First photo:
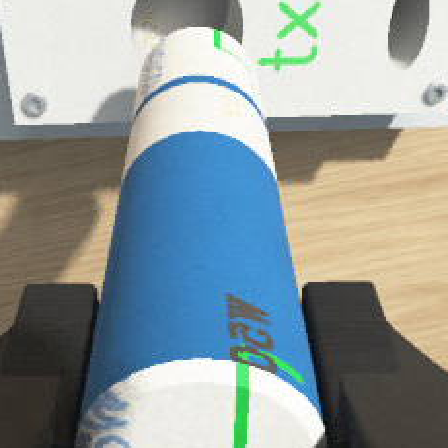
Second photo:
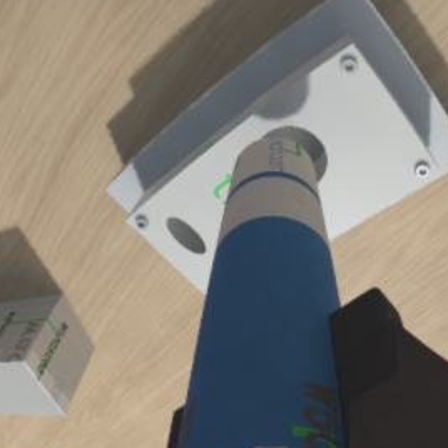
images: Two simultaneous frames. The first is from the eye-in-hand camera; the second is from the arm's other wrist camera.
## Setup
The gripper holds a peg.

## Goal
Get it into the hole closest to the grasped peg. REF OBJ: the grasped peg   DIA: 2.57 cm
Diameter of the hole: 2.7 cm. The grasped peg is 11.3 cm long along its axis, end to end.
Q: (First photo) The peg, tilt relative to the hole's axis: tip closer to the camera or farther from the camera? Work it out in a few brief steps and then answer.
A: Tip at (198, 86)
50 mm back along its center line: (199, 188)
If it were straight, that would be at (233, 188)
The difference has a component of 10.8 px closer to the camera
At about 5.45 px/mm, that's 10.8 / 5.45 = 2.0 mm
Its tail end leans asin(2.0 / 50) = 2° that way, so its tip points farther from the camera
So: farther
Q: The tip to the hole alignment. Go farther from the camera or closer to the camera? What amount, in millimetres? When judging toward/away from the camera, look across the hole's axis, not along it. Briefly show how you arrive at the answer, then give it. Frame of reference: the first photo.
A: The first photo: tip at (198, 86), hole at (187, 29)
The second photo: tip at (273, 173), hole at (290, 160)
Let g be the gap along the axis, d the offset away from the first photo's camera, and s the offset to the right in the first photo
s ≈ -2.0 mm
In the first photo it looks 11.5 mm out along the axis: 0.28 g + 0.96 d + 0.02 s = 11.5
In the second photo it looks 4.9 mm out along the axis: 0.4 g - 0.36 d + 0.84 s = 4.9
Solving: g = 21.6 mm, d = 5.7 mm
So: closer, 5.7 mm
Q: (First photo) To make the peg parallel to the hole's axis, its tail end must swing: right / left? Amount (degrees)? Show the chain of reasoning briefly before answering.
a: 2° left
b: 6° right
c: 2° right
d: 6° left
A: Tip at (198, 86)
50 mm back along its center line: (199, 188)
If it were straight, that would be at (233, 188)
The difference has a component of 31.7 px left
At about 6.01 px/mm, that's 31.7 / 6.01 = 5.3 mm
Its tail end leans asin(5.3 / 50) = 6° that way, so its tip points right
So: b
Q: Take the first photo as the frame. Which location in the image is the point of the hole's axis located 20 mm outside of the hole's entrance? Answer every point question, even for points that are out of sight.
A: (197, 55)
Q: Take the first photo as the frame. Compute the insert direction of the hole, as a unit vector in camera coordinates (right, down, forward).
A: [-0.13, -0.61, 0.78]
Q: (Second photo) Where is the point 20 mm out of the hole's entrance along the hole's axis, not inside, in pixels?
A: (286, 184)
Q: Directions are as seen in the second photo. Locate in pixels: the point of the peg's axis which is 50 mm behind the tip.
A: (273, 253)
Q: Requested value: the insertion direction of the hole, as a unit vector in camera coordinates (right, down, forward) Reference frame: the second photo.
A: [0.09, -0.67, 0.74]
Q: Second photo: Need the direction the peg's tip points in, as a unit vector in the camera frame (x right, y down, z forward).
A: [0.00, -0.61, 0.79]
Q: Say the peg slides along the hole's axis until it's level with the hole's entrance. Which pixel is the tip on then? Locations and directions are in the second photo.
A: (279, 148)
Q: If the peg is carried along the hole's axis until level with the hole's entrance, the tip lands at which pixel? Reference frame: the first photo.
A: (188, 56)
